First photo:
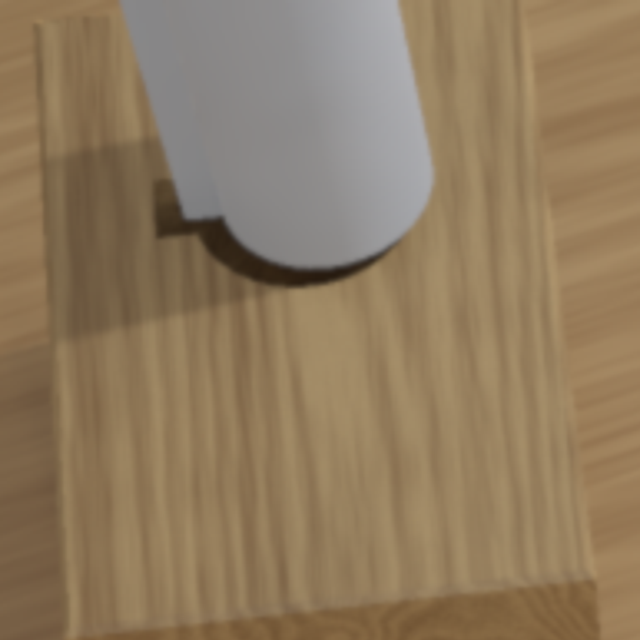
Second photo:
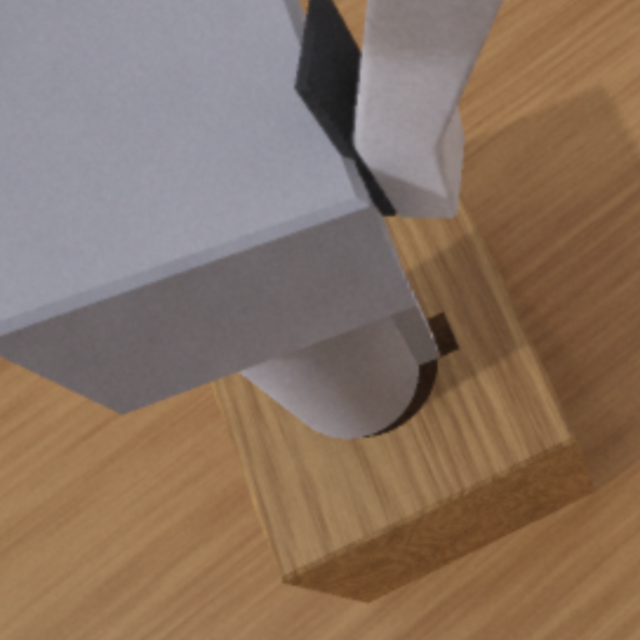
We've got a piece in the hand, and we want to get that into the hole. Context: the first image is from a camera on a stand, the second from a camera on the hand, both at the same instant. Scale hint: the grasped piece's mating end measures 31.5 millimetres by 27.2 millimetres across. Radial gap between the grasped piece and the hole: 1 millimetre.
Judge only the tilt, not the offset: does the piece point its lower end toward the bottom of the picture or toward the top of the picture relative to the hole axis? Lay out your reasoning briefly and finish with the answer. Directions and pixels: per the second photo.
Lower end at [352, 373]
50 mm back along its center line: [295, 305]
If it were straight, that would be at [272, 295]
The difference has a component of 10.5 px toward the bottom of the picture
At about 5.83 px/mm, that's 10.5 / 5.83 = 1.8 mm
Its top leans asin(1.8 / 50) = 2° that way, so its lower end points toward the top of the picture
Answer: Up
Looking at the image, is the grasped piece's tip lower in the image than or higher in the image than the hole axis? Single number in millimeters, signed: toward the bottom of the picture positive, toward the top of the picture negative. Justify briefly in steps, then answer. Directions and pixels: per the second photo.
Lower end at [352, 373], hole at [367, 368]
Gap along the axis ≈ 1.4 mm
Pushed straight in, it lands at [353, 374]
Its miss has a component of 6.7 px toward the bottom of the picture
Scale that way ≈ 4.68 px/mm
Offset = 6.7 / 4.68 = 1.4 mm
Answer: 1.4
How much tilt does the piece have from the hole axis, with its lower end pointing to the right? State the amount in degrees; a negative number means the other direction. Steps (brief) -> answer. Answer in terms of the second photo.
Lower end at [352, 373]
50 mm back along its center line: [295, 305]
If it were straight, that would be at [272, 295]
The difference has a component of 23.8 px to the right
At about 6.11 px/mm, that's 23.8 / 6.11 = 3.9 mm
Its top leans asin(3.9 / 50) = 4° that way, so its lower end points to the left
Answer: -4
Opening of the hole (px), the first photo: [303, 193]
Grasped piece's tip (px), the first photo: [326, 183]
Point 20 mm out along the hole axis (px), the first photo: [285, 93]
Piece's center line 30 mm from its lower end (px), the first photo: [285, 19]
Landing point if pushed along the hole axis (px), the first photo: [327, 190]
